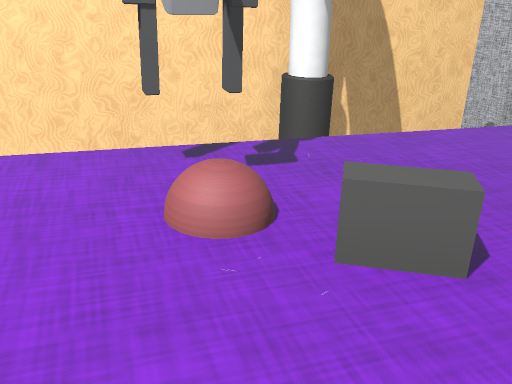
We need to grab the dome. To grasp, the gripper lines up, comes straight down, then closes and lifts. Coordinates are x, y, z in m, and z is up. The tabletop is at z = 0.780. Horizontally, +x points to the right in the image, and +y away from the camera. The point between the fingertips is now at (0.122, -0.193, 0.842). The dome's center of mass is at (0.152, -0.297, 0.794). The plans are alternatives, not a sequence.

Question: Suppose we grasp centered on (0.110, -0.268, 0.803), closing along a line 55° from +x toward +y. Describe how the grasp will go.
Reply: The fingers miss it, and close on air.

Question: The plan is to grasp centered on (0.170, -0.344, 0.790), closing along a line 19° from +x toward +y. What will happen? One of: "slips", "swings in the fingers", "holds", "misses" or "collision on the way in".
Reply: misses
